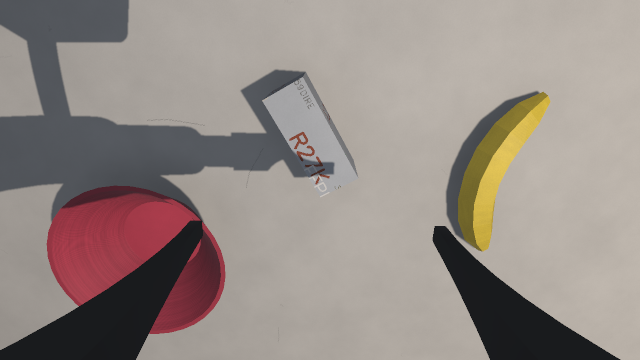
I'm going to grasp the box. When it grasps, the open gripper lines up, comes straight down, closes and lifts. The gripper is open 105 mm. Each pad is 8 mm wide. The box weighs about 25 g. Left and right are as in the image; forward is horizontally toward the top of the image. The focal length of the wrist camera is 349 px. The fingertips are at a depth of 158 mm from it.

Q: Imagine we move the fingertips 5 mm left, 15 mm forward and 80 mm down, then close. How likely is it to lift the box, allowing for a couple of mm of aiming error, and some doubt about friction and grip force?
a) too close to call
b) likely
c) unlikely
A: c

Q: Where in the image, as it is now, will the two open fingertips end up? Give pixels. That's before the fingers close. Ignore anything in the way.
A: (230, 146) and (391, 150)
